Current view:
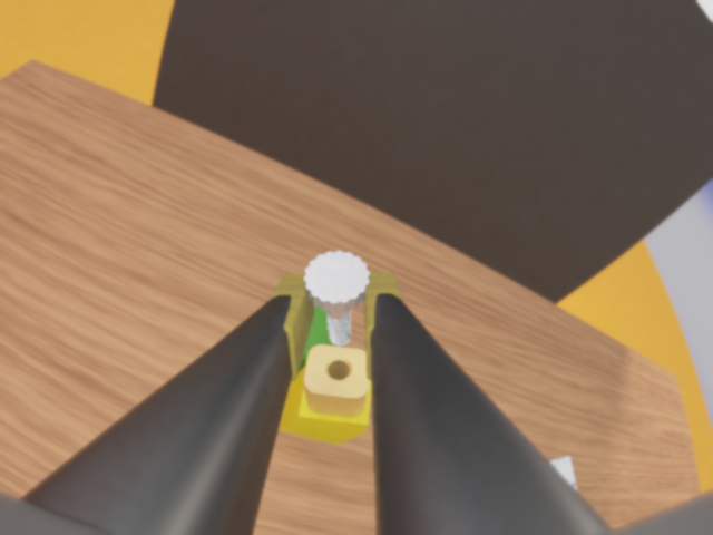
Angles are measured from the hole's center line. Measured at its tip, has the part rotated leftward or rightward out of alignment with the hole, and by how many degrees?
Rightward, 3°
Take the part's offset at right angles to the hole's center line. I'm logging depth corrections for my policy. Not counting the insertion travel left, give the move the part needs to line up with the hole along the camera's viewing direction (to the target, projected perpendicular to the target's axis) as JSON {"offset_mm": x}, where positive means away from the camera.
{"offset_mm": -1}
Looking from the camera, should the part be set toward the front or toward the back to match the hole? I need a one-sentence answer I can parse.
It should be set toward the front.
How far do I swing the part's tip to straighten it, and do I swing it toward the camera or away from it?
3°, toward the camera
